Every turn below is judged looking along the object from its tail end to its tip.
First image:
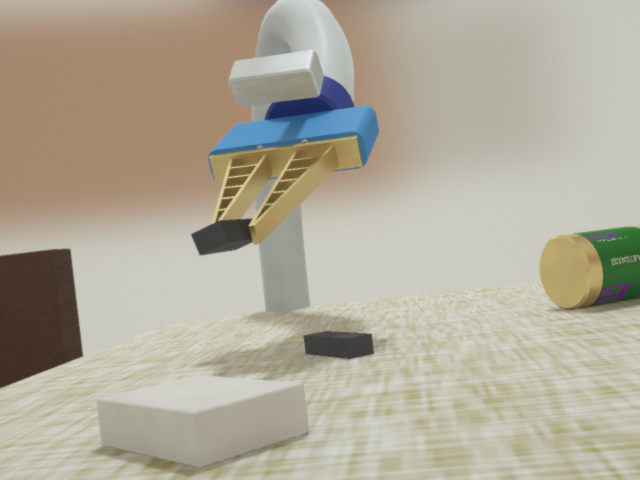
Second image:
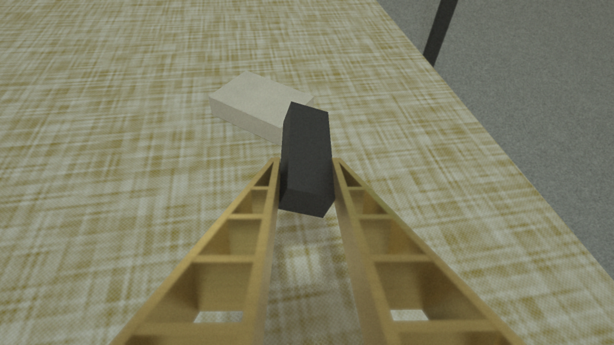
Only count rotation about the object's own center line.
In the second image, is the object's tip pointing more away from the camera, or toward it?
Away
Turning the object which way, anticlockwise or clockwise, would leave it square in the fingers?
Anticlockwise
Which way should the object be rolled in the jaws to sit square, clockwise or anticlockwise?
Anticlockwise
